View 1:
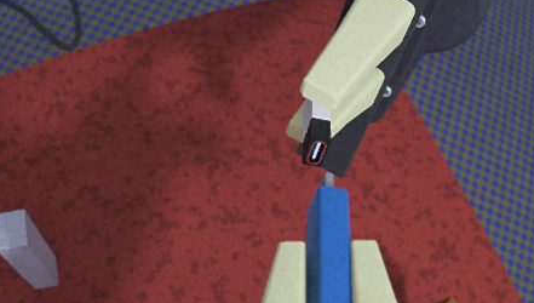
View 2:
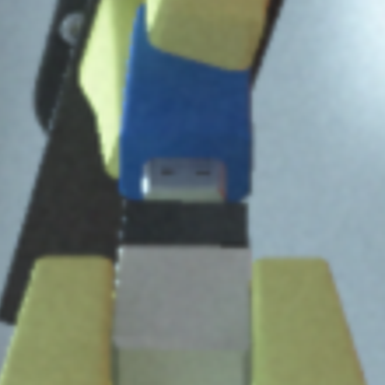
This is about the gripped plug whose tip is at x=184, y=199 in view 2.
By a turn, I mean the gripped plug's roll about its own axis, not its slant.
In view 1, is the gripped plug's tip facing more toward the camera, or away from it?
Away
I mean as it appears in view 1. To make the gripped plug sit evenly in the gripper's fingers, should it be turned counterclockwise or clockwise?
Counterclockwise
